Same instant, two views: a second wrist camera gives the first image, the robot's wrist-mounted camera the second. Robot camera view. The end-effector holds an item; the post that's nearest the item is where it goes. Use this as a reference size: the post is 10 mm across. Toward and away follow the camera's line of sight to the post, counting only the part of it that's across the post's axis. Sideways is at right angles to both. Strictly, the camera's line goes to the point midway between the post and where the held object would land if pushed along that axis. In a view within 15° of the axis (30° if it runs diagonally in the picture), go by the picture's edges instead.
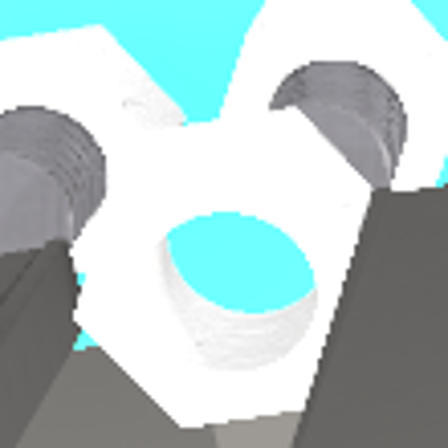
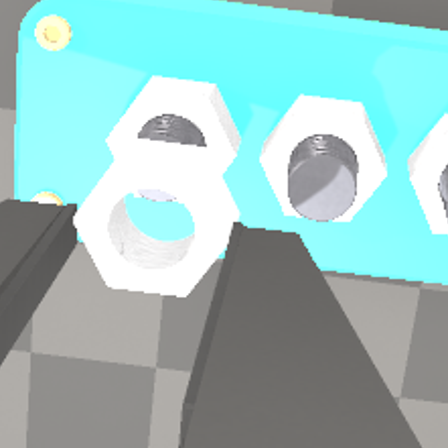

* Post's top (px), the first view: (318, 171)
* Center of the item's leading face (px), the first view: (250, 238)
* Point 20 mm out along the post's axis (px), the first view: (270, 293)
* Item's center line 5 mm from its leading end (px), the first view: (238, 269)
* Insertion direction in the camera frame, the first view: [-0.02, -0.32, 0.95]
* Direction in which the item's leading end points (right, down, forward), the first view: [-0.05, -0.31, 0.95]
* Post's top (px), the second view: (159, 169)
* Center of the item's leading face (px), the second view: (166, 203)
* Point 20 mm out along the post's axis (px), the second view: (129, 227)
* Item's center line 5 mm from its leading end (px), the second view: (157, 218)
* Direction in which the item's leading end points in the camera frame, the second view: [0.01, -0.32, 0.95]
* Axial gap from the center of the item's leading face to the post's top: 11 mm
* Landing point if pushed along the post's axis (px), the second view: (180, 173)
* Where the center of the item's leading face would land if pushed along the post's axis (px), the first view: (278, 175)
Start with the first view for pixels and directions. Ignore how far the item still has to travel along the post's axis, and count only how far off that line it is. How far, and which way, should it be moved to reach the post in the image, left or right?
2 mm right
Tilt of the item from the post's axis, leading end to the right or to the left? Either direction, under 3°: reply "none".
none
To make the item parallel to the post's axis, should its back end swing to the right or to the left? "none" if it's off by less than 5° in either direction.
none
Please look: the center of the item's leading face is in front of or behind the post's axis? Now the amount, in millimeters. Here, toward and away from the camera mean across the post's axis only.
Behind, 1 mm
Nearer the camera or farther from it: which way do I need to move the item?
Nearer the camera.
